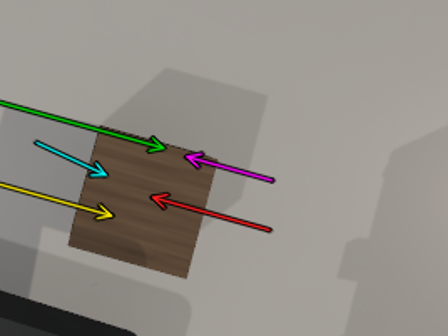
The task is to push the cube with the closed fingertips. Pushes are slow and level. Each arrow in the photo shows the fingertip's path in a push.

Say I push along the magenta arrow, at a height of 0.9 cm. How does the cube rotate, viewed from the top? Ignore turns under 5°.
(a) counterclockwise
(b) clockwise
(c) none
a
